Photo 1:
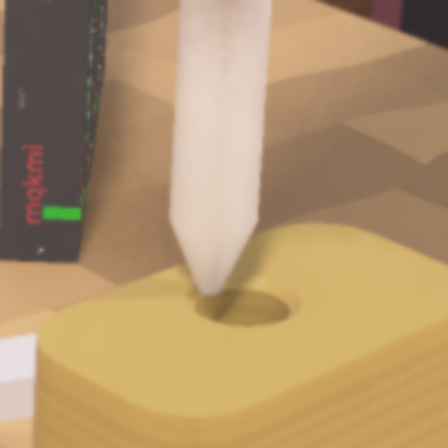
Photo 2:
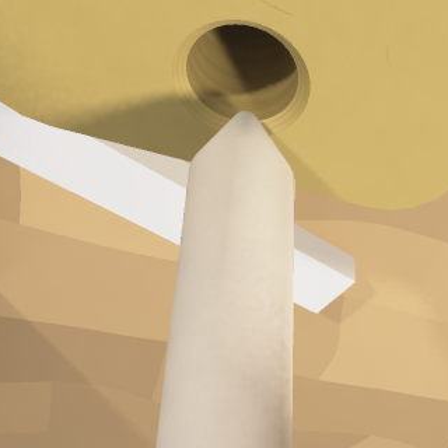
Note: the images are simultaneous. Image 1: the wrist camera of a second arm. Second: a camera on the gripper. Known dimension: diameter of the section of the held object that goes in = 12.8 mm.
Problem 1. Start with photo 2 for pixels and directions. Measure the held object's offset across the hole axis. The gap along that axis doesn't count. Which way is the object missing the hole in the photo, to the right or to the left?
It's missing it to the right.
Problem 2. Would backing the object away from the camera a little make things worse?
Yes
